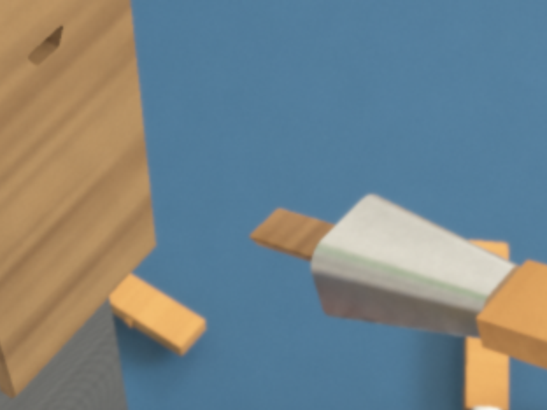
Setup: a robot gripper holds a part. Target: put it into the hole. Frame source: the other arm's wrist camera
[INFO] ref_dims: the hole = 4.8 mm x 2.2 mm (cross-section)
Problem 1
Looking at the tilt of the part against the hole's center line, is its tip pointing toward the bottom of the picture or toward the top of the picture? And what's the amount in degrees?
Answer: Down, 10 deg
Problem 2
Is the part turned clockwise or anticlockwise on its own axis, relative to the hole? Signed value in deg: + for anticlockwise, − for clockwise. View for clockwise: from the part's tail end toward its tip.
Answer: -3
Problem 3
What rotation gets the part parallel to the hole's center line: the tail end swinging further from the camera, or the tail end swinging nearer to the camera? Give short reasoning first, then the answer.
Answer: If it were straight, the part would be seen about 70° from end-on
It's seen about 51° from end-on
Its tail end leans 70 - 51 = 19° nearer to the camera, so its tip points further from the camera
Answer: Further
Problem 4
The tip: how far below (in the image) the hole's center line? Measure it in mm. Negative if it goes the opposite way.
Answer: 4.6
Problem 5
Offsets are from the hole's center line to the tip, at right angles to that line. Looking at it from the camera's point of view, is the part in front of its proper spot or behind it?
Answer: behind
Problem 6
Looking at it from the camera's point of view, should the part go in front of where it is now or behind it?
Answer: front
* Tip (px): (265, 228)
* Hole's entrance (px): (46, 48)
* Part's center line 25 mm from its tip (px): (504, 303)
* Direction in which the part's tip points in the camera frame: [-0.72, -0.27, 0.64]
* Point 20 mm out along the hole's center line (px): (224, 145)
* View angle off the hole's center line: 58 deg
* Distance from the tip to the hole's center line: 8.5 mm
